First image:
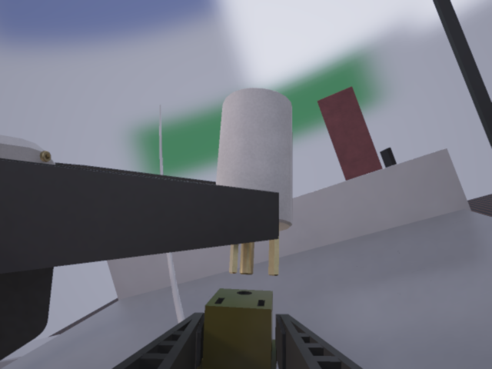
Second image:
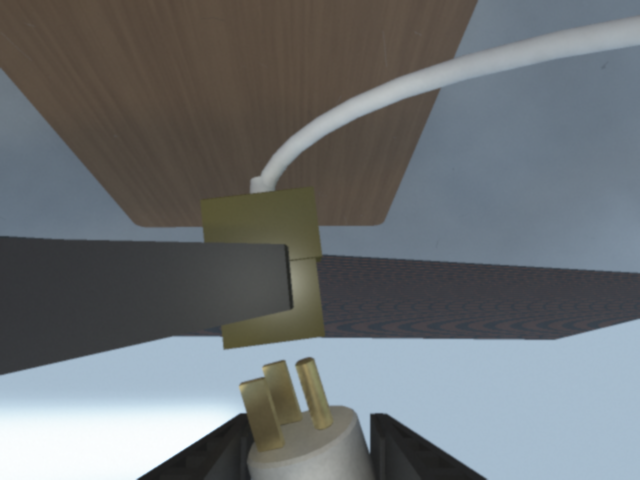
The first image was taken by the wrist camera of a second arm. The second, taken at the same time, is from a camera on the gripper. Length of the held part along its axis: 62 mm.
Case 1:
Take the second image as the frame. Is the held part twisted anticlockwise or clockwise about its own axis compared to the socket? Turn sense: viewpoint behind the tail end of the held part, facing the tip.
Anticlockwise
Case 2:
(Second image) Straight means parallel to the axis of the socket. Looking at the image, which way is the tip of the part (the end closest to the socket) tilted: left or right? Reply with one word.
left
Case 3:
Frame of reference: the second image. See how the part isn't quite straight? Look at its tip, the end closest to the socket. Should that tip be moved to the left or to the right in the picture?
Right
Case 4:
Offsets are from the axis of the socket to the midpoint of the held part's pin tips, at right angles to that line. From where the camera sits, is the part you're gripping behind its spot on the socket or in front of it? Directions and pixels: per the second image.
Behind
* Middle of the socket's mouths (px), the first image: (242, 297)
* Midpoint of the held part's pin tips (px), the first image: (249, 274)
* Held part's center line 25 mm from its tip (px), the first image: (253, 199)
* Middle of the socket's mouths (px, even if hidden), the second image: (278, 336)
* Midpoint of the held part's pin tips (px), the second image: (281, 365)
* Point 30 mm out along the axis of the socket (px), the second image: (293, 470)
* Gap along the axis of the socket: 7.3 mm
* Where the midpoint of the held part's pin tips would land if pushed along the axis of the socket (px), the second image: (278, 335)
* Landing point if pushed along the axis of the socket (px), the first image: (249, 298)
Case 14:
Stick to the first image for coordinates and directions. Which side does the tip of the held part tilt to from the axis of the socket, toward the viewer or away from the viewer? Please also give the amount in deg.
Toward, 10.7°
